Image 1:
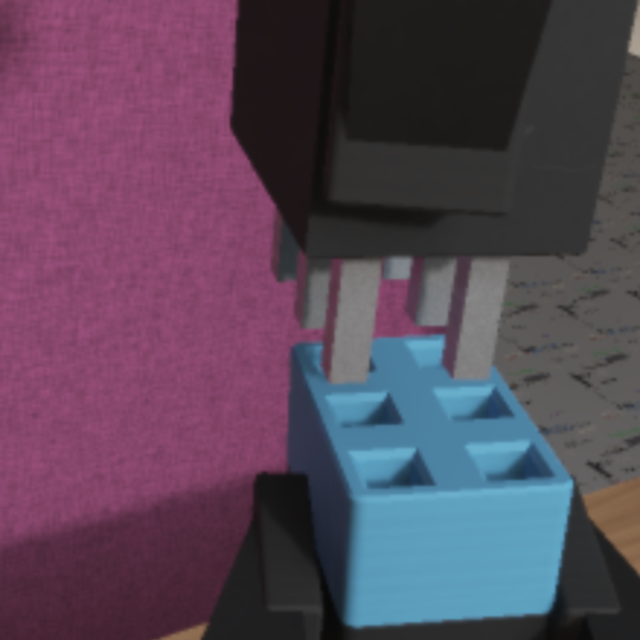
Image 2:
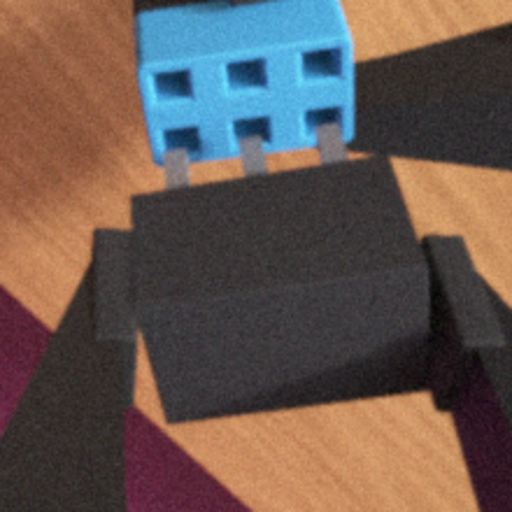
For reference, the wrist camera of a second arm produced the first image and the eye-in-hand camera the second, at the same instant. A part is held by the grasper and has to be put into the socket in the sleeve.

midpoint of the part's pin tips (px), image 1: (370, 319)
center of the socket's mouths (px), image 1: (418, 406)
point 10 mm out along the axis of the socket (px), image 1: (426, 321)
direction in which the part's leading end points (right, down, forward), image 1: [-0.04, 0.88, 0.48]
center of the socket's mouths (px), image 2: (247, 106)
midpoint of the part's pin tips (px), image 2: (255, 175)
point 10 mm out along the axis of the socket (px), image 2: (254, 146)
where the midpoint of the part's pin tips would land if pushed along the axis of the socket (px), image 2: (247, 133)
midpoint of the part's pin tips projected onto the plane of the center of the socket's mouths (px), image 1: (364, 407)

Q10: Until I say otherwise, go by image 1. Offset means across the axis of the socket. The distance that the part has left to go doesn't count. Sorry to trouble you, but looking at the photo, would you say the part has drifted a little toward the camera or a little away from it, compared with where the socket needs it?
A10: toward

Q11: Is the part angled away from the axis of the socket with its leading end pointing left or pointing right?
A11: left

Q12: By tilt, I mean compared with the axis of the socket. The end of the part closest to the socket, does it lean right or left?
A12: It leans left.

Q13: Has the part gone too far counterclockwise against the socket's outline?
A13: Yes

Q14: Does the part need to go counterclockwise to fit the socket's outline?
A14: No

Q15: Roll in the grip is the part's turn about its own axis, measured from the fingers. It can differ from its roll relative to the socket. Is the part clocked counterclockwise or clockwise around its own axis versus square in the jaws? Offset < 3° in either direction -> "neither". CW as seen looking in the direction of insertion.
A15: counterclockwise

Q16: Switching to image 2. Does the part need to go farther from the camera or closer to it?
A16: Closer to the camera, by 6 mm.
